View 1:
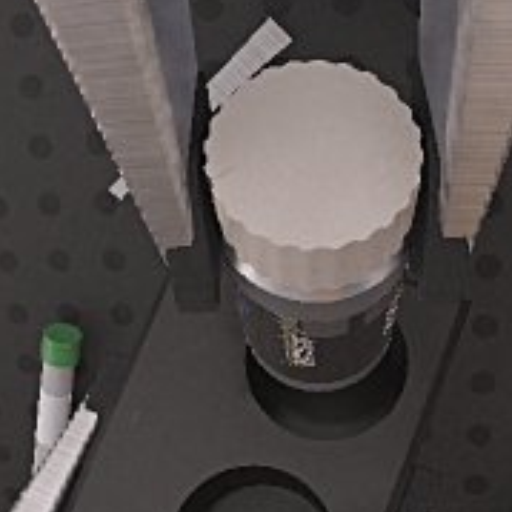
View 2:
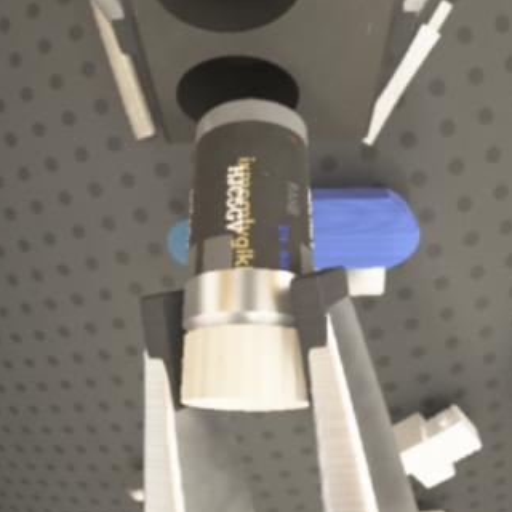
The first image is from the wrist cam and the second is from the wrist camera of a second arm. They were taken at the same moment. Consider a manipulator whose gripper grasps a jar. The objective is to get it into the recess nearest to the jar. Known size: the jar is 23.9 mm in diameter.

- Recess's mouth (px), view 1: (326, 360)
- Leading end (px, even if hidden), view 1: (318, 322)
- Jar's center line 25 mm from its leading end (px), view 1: (317, 266)
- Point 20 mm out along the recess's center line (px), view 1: (326, 322)
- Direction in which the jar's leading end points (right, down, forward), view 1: [0.09, 0.17, 0.98]
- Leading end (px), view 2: (251, 127)
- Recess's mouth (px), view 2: (237, 97)
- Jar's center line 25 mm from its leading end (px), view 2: (250, 231)
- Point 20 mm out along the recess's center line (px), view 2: (236, 176)
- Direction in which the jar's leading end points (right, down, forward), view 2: [0.03, -0.81, 0.58]
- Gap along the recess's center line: 5 mm
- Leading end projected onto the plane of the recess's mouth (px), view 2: (251, 109)
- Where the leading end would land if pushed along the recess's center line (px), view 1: (318, 332)
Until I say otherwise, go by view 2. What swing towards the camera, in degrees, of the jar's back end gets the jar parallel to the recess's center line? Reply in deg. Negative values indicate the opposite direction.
0
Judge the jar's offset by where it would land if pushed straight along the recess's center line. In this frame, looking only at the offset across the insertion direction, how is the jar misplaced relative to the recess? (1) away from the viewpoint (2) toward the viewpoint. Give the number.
1
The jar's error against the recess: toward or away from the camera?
Away
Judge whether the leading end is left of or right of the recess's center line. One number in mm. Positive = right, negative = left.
3
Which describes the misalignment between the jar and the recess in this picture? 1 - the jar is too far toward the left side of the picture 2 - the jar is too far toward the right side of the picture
2
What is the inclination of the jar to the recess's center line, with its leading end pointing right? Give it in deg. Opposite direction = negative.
1
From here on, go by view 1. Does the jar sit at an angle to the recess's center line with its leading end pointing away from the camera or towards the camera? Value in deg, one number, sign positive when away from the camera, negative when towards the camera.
0
